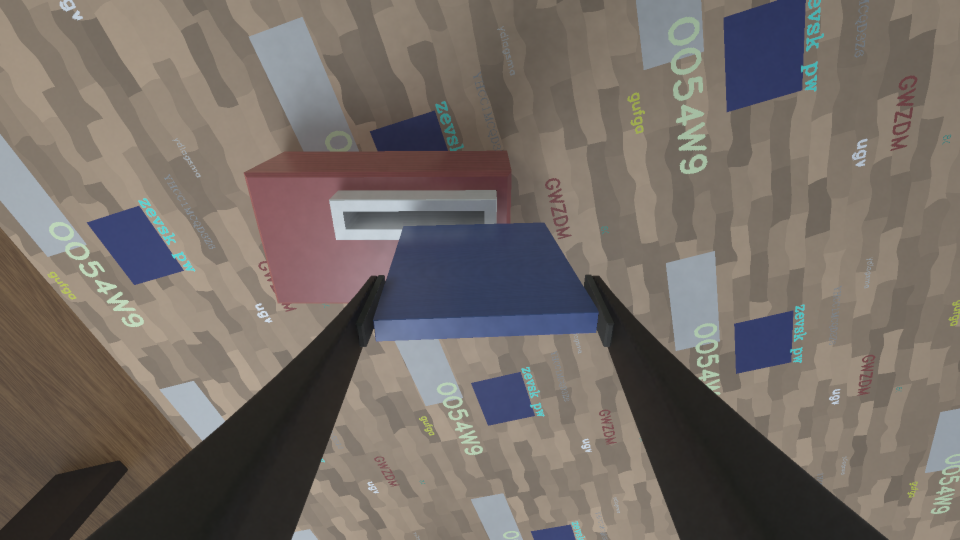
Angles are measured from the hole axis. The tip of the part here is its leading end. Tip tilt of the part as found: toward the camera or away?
As found, the tip is tilted 3.4° away from the camera.
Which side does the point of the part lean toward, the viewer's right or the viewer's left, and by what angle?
The viewer's left, 3.0°
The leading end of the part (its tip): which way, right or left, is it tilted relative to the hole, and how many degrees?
Left, 3.0°
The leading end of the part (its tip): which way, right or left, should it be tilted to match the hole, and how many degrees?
Right, 3.0°
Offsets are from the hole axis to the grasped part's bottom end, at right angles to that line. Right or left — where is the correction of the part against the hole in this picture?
Left
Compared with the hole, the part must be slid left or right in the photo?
Left
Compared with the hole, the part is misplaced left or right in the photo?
Right
